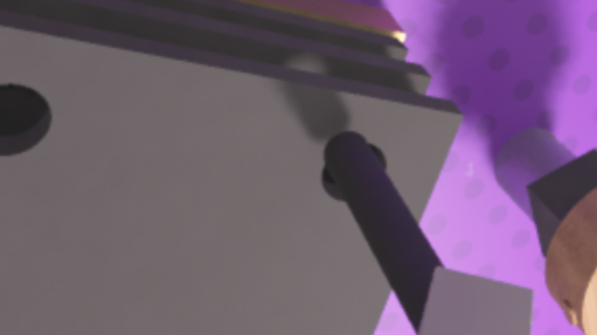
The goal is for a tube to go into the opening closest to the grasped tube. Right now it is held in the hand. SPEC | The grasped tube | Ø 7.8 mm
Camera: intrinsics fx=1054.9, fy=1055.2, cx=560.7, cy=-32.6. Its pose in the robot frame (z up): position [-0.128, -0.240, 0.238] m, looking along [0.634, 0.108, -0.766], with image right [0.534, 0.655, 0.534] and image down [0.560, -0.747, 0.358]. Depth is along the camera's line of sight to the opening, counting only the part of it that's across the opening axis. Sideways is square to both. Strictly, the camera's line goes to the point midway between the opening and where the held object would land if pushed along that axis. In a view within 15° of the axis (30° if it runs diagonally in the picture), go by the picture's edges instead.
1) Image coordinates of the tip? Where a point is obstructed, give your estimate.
(345, 151)

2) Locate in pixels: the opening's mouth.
(354, 172)

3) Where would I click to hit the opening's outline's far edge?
(368, 195)

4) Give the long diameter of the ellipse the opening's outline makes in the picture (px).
70 px

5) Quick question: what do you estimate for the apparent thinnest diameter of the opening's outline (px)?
55 px

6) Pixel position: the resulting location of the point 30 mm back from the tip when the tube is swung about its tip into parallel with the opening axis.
(404, 249)

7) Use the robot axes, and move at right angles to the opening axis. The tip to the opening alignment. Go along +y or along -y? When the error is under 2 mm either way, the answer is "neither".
-y

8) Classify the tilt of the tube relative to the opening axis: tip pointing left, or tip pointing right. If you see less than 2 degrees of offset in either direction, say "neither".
neither

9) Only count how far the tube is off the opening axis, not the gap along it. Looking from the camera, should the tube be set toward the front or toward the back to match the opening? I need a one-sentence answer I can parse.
It should be set toward the back.

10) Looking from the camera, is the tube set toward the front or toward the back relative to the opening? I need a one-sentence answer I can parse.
It is set toward the front.

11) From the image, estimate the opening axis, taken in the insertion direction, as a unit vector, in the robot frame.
[0.09, 0.04, -1.00]

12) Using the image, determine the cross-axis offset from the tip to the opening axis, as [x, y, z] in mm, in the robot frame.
[6.9, -3.0, 0.5]

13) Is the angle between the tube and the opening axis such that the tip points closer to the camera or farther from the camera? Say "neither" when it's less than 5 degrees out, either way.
neither

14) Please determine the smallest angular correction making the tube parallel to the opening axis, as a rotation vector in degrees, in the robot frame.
[0, 1, 0]

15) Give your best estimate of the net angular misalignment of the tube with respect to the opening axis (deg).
1 degree
